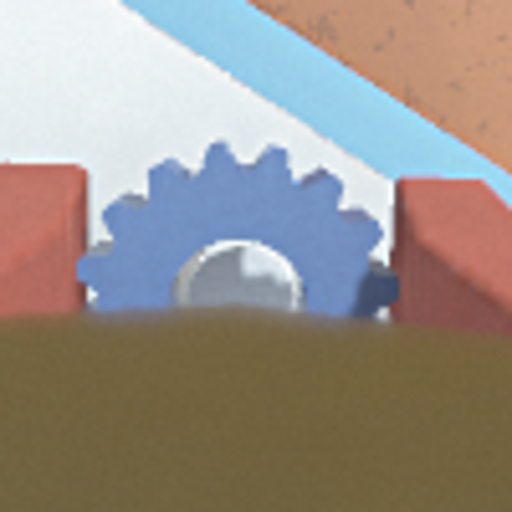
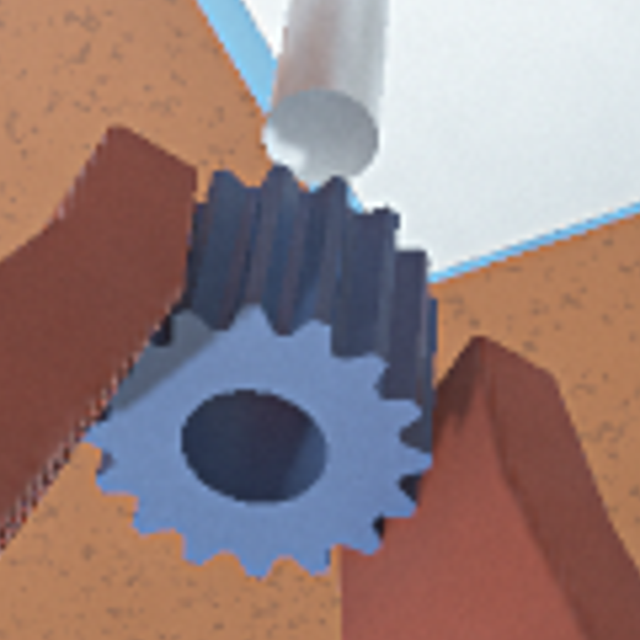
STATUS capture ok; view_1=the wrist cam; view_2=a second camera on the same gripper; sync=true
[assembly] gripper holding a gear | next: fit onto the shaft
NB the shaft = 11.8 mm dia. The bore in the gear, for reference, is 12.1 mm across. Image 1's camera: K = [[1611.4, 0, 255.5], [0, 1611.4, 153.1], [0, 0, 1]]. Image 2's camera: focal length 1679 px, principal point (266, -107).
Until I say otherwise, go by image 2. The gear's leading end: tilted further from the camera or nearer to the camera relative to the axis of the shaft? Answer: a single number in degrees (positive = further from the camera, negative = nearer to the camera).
0
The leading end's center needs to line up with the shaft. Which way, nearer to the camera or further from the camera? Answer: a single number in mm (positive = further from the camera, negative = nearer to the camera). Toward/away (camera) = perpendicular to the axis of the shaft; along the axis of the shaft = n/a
-3.3
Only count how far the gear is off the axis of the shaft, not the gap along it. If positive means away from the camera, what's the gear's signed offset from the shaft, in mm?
+3.3 mm
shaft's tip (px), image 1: (240, 299)
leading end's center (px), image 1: (237, 286)
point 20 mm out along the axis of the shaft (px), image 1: (235, 322)
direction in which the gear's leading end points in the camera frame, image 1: [-0.01, -0.03, 1.00]
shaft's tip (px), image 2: (321, 137)
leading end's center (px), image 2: (281, 294)
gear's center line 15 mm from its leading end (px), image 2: (261, 408)
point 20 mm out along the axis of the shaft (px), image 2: (305, 260)
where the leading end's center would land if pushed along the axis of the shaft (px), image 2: (301, 162)
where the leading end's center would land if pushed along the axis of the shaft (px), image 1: (242, 265)
